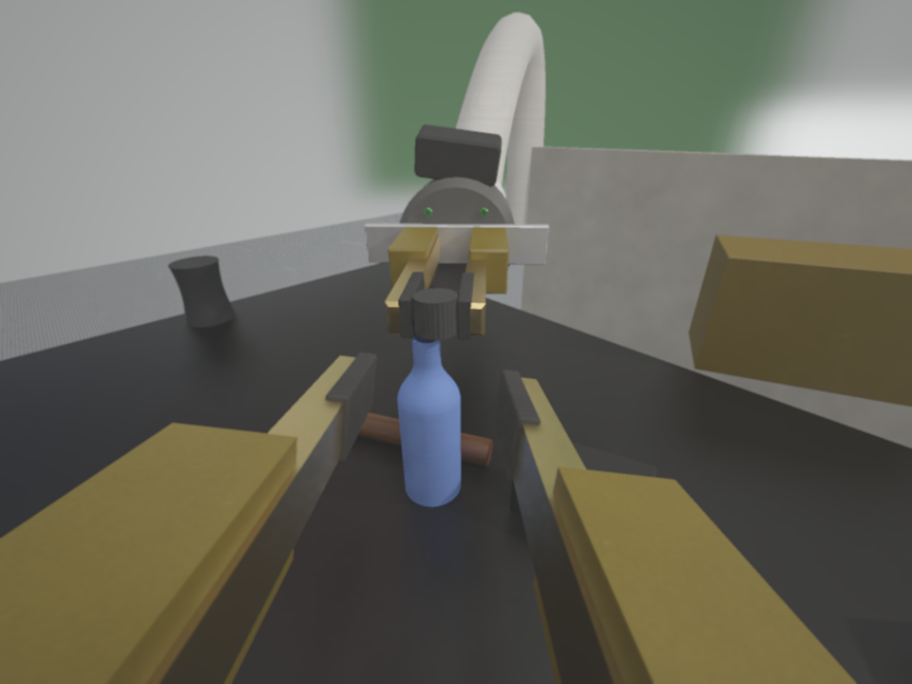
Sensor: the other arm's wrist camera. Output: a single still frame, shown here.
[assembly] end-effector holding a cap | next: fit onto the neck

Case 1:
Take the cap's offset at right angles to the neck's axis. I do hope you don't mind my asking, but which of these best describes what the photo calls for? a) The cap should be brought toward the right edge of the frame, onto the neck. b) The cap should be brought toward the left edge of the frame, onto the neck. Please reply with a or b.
b

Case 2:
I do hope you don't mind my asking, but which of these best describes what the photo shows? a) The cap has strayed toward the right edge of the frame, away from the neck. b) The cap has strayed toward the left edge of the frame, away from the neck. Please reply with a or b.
a

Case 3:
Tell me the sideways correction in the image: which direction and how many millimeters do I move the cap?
Left, 4 mm
